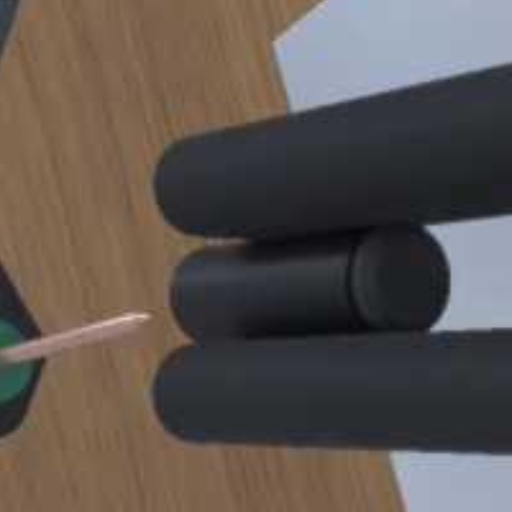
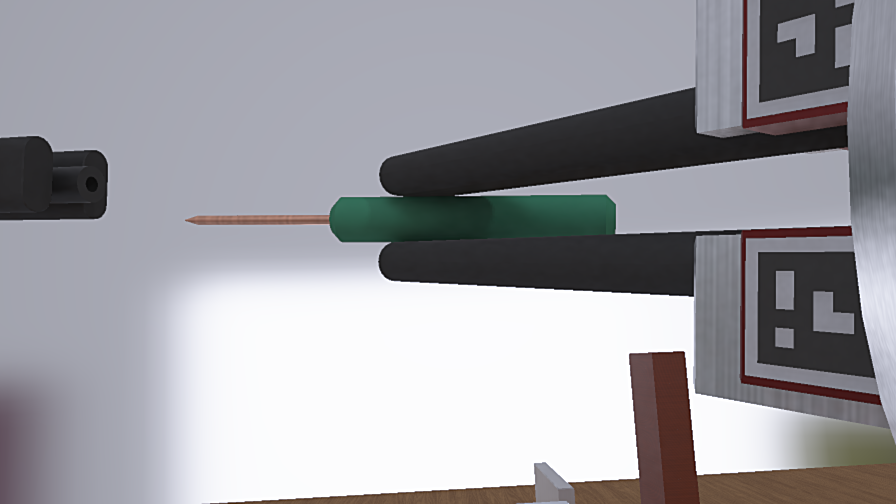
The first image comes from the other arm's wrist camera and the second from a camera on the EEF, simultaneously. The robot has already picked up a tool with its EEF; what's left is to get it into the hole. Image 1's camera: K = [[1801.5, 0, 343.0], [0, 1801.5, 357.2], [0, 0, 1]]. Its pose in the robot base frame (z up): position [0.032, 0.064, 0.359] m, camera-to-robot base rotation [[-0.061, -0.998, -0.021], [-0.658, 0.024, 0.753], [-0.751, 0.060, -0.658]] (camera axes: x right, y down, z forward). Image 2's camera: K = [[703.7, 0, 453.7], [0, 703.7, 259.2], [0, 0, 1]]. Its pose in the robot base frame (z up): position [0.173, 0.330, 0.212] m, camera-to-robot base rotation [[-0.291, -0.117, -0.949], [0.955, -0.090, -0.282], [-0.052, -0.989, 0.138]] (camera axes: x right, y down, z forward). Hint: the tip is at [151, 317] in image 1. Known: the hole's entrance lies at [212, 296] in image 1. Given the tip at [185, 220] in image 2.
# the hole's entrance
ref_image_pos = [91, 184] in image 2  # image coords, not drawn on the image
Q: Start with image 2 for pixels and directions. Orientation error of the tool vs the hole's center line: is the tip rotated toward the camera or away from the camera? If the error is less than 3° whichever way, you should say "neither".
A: toward
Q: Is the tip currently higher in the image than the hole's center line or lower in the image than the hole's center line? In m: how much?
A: lower, 0.0092 m
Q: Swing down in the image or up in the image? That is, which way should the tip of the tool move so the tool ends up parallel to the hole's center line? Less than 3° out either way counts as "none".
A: none
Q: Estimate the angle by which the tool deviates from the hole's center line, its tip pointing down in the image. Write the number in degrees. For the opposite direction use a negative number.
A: -1
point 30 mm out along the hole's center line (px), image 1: [62, 309]
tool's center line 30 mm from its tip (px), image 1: [27, 351]
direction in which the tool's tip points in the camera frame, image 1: [0.58, -0.12, -0.81]
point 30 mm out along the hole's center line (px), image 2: [193, 181]
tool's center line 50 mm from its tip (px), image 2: [387, 219]
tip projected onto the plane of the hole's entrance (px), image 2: [92, 221]
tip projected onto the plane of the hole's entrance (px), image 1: [295, 306]
